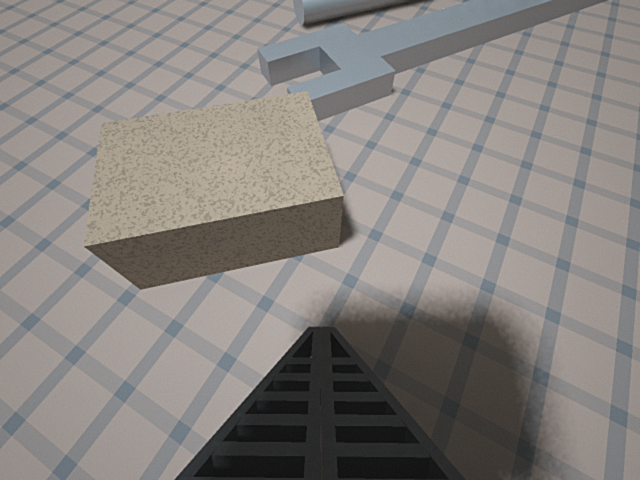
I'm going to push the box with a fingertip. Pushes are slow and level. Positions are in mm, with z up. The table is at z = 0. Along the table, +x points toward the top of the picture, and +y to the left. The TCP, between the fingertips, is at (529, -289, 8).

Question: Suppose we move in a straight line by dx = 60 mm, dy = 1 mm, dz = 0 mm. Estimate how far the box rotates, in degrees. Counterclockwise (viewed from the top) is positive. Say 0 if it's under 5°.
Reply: 38

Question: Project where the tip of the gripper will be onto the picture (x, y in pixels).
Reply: (317, 167)

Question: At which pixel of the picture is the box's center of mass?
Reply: (225, 188)

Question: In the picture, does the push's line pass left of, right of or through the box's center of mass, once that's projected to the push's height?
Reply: Right of it

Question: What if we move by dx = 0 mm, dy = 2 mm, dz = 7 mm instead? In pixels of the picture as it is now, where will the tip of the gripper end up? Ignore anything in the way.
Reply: (314, 329)
